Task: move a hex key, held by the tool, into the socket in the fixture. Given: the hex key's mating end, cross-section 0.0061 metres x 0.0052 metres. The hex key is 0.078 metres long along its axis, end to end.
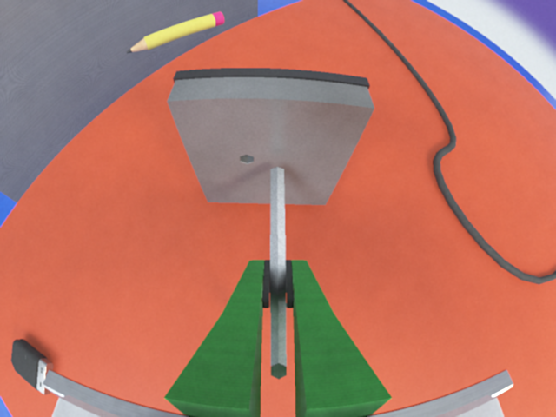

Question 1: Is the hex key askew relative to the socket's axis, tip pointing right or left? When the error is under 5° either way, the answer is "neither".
neither
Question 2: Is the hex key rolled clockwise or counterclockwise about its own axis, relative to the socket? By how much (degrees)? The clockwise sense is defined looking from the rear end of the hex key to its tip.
Hard to tell from this view: probably between 13° clockwise and 16° counterclockwise. I'd look again from closer, or from another side.
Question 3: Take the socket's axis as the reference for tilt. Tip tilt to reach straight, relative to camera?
2° away from the camera.
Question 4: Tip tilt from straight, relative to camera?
2° toward the camera.
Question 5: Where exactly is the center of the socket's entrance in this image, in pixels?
(246, 159)
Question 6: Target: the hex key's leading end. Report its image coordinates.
(277, 170)
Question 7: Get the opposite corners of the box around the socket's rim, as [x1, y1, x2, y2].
[239, 155, 253, 163]
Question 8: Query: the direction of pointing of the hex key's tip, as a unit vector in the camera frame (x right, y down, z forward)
[-0.01, -0.93, 0.37]
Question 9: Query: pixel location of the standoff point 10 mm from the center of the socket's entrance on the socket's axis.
(245, 180)
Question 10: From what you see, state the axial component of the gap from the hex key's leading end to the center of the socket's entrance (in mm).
5
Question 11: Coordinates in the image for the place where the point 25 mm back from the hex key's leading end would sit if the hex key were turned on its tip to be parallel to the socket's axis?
(277, 229)
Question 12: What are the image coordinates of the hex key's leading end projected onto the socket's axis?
(246, 169)
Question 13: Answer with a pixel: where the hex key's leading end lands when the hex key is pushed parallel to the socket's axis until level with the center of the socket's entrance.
(277, 160)
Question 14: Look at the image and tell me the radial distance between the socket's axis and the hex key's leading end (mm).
13
